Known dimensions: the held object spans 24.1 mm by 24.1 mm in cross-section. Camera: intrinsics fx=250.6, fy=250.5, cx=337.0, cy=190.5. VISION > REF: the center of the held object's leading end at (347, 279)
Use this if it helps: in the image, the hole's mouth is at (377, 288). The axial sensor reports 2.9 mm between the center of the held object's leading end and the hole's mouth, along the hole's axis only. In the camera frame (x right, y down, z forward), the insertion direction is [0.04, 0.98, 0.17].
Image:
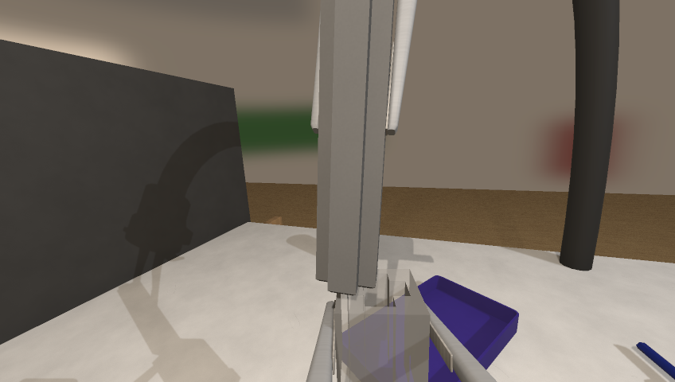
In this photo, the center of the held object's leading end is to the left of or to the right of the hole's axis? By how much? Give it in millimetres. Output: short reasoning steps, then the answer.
Leading end at (347, 279), hole at (377, 288)
Gap along the axis ≈ 2.9 mm
Pushed straight in, it lands at (347, 285)
Its miss has a component of 30.1 px to the left
Scale that way ≈ 2.41 px/mm
Offset = 30.1 / 2.41 = 12.5 mm
So: left, 12.5 mm
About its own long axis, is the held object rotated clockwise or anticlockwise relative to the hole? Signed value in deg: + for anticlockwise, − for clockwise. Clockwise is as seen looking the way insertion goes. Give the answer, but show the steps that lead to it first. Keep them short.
Across its leading end, its midline runs from (322, 275) to (373, 283)
Matched to the hole, that would run from (321, 277) to (373, 281)
So it's rolled about 8° clockwise
So: -8
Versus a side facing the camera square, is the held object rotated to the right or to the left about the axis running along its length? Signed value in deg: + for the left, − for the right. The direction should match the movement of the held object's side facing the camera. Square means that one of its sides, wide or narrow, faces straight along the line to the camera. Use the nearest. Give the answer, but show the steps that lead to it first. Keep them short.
Across its leading end, its midline runs from (322, 275) to (373, 283)
Square to the camera, that would run from (321, 277) to (373, 281)
So it's rolled about 9° to the left
So: 9
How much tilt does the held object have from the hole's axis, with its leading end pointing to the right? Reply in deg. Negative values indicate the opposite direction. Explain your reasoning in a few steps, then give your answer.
Leading end at (347, 279)
50 mm back along its center line: (351, 159)
If it were straight, that would be at (343, 159)
The difference has a component of 8.6 px to the right
At about 2.6 px/mm, that's 8.6 / 2.6 = 3.3 mm
Its back end leans asin(3.3 / 50) = 4° that way, so its leading end points to the left
So: -4
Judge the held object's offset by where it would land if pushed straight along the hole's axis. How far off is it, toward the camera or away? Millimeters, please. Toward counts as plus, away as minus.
-1.3 mm
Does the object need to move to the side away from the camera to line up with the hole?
No
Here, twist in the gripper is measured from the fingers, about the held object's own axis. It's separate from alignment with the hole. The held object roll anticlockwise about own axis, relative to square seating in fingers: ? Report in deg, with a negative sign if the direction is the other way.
0
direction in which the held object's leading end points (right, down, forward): [-0.03, 0.98, 0.17]
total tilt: 4 deg
